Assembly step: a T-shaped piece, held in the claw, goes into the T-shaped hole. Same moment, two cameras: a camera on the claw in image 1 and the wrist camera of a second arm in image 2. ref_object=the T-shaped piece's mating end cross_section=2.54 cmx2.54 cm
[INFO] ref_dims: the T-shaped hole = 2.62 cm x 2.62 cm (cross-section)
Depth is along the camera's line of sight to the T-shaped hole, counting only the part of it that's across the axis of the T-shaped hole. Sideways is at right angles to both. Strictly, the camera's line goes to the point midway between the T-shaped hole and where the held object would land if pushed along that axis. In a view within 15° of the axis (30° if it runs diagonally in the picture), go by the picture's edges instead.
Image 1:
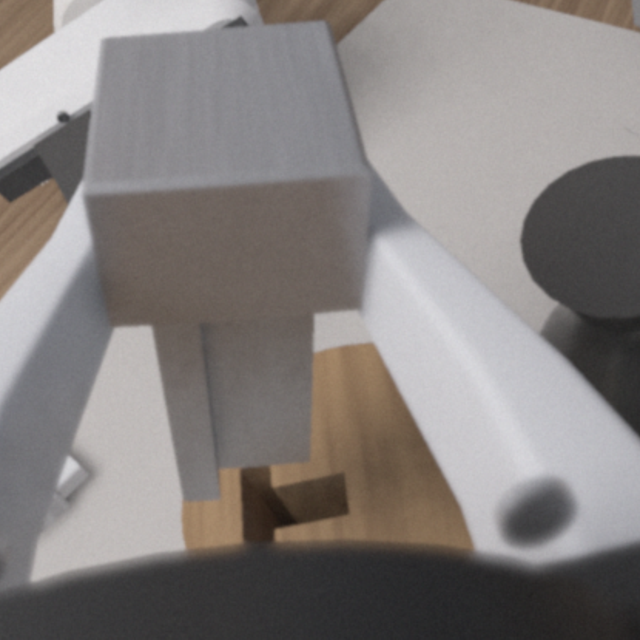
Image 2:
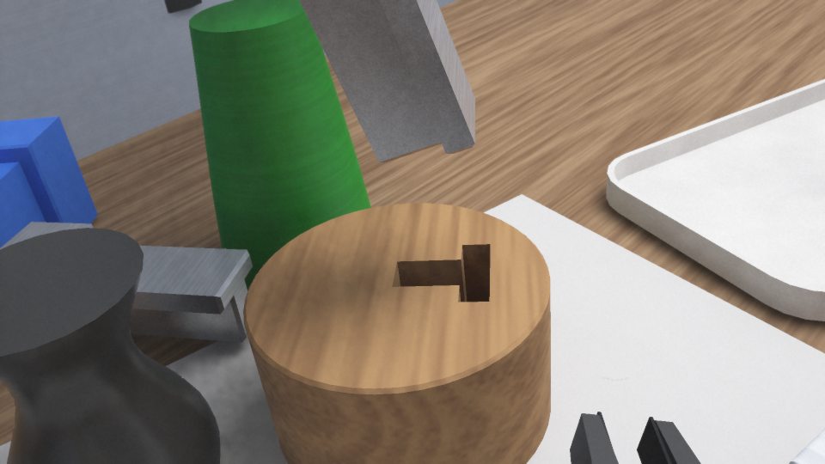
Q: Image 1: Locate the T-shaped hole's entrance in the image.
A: (293,504)
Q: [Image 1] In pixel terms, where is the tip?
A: (245,447)
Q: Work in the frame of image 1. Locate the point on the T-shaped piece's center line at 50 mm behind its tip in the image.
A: (234,288)
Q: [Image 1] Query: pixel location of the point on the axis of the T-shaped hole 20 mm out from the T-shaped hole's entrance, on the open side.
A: (268,468)
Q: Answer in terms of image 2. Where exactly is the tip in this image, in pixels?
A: (429,140)
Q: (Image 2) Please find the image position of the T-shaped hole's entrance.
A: (441,272)
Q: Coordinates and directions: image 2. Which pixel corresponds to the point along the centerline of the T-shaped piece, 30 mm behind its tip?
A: (380,31)
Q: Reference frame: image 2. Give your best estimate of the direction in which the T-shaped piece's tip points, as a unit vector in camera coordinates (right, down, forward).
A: [0.38, 0.78, 0.50]
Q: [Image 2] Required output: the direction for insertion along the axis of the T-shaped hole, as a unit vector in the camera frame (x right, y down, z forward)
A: [0.10, 0.84, 0.54]
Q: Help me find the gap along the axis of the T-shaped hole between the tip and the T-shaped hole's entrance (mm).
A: 38.1 mm
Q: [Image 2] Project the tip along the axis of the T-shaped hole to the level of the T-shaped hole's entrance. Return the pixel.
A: (441,263)
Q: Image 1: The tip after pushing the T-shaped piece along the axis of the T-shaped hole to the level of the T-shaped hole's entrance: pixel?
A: (296,519)
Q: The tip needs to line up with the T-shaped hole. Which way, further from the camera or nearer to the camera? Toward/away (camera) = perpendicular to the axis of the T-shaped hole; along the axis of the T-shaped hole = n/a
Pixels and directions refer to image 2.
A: Nearer
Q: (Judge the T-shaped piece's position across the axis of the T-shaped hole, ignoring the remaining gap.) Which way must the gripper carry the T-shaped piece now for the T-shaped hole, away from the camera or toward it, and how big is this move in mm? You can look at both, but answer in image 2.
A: Toward the camera, 4.3 mm.
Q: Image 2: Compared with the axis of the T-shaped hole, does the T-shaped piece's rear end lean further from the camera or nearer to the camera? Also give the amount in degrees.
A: Further, 0.6°
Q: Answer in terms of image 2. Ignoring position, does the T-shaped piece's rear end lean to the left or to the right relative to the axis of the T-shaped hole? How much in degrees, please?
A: Left, 16.5°
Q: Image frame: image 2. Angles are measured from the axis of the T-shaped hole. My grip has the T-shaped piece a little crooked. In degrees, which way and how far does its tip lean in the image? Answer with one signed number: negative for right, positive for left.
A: -16.5°
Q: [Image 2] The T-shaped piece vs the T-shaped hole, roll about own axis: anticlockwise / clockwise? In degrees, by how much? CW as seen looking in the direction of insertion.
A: Anticlockwise, 1.1°
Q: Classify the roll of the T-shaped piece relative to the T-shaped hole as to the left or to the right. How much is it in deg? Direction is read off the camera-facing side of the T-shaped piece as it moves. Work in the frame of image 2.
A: Right, 1.1°
